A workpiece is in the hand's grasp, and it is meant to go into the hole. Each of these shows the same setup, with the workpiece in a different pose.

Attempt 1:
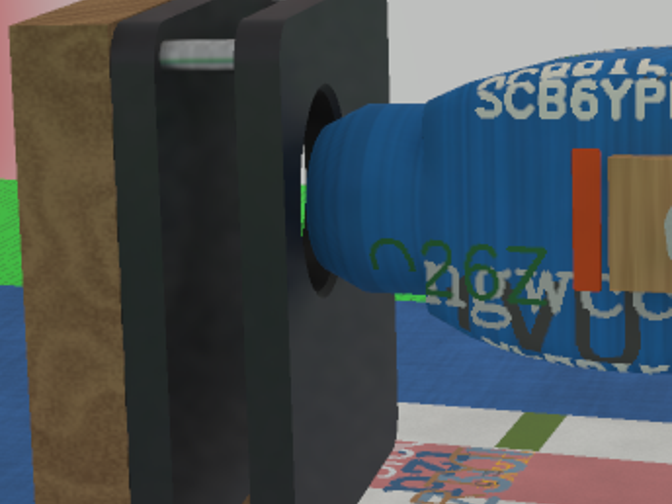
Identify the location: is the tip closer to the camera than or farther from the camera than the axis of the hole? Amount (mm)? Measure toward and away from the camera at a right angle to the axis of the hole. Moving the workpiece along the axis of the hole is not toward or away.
Closer, 2.6 mm
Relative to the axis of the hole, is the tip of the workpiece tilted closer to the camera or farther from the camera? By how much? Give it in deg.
Farther, 7.6°

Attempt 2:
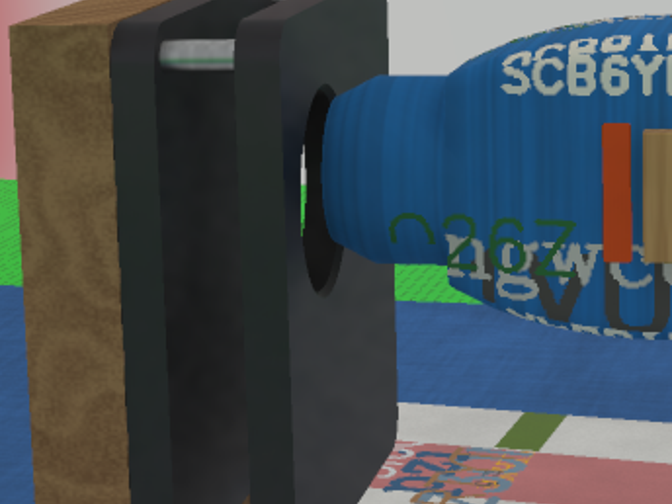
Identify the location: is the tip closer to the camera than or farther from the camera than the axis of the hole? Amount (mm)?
Closer, 0.4 mm
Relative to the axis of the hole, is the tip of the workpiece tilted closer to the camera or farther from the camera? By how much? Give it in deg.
0.0°

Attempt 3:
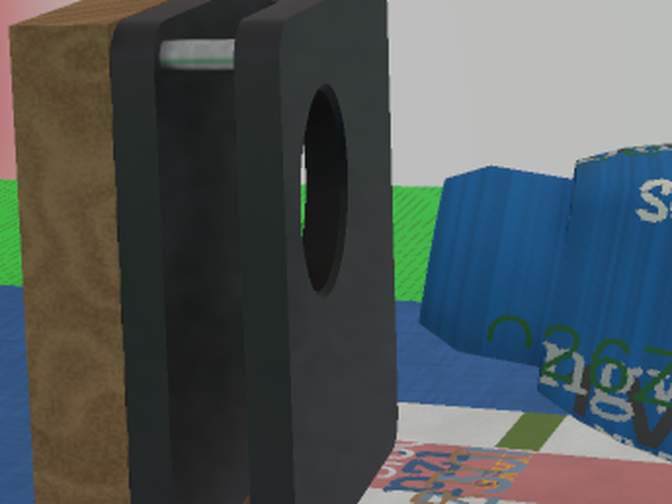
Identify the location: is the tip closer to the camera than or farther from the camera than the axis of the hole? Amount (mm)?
Farther, 2.6 mm
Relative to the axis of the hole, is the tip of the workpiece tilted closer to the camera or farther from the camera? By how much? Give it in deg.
Closer, 8.2°
